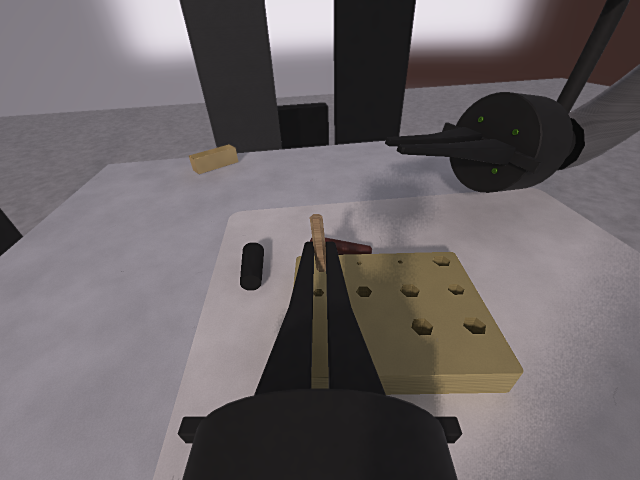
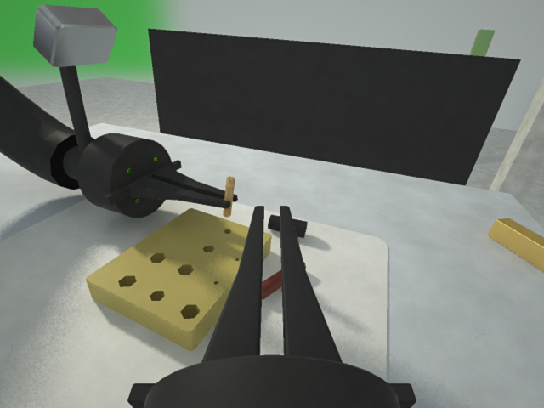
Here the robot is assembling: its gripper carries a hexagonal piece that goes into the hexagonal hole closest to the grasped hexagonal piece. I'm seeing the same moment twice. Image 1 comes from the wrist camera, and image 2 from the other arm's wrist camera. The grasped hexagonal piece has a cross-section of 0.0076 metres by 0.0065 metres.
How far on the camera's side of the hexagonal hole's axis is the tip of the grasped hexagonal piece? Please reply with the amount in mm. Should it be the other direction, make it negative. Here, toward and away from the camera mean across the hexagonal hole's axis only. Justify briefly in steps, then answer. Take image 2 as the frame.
Image 2: tip at [226, 215], hexagonal hole at [227, 231]
Image 1: tip at [322, 269], hexagonal hole at [318, 292]
Let g be the gap along the axis, d the offset away from image 2's camera, and s the offset to the right in image 2
s ≈ -0.9 mm
In image 2 it looks 15.1 mm out along the axis: 0.82 g + 0.58 d = 15.1
In image 1 it looks 3.4 mm across the axis (right is positive): -0.87 d - 0.5 s = 3.4
Solving: g = 20.8 mm, d = -3.4 mm
Answer: 3.4

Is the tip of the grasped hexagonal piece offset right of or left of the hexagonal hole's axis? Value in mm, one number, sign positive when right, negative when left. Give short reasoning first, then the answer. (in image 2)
Tip at [226, 215], hexagonal hole at [227, 231]
Gap along the axis ≈ 20.9 mm
Pushed straight in, it lands at [226, 233]
Its miss has a component of 0.9 px left
Scale that way ≈ 1.03 px/mm
Offset = 0.9 / 1.03 = 0.9 mm
Answer: -0.9

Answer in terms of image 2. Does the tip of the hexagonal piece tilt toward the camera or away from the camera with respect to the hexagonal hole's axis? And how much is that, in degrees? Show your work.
If it were straight, the hexagonal piece would be seen about 58° from end-on
It's seen about 59° from end-on
Its upper end leans 59 - 58 = 1° away from the camera, so its tip points toward the camera
Answer: 1° toward

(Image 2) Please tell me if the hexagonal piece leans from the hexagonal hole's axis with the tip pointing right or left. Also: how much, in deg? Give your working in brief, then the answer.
Tip at [226, 215]
30 mm back along its center line: [230, 186]
If it were straight, that would be at [226, 186]
The difference has a component of 3.3 px right
At about 1.13 px/mm, that's 3.3 / 1.13 = 2.9 mm
Its upper end leans asin(2.9 / 30) = 6° that way, so its tip points left
Answer: 6° left

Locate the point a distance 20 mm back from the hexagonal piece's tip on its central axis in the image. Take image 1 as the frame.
[319, 243]

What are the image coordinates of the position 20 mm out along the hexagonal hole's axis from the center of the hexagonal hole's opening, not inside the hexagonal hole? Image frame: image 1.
[317, 271]

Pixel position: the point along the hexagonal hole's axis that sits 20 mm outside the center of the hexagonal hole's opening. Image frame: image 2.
[227, 214]

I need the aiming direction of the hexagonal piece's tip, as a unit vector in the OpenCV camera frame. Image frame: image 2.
[-0.17, 0.87, 0.47]

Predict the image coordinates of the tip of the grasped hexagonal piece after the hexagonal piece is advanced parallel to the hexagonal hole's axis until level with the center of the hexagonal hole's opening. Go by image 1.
[323, 291]
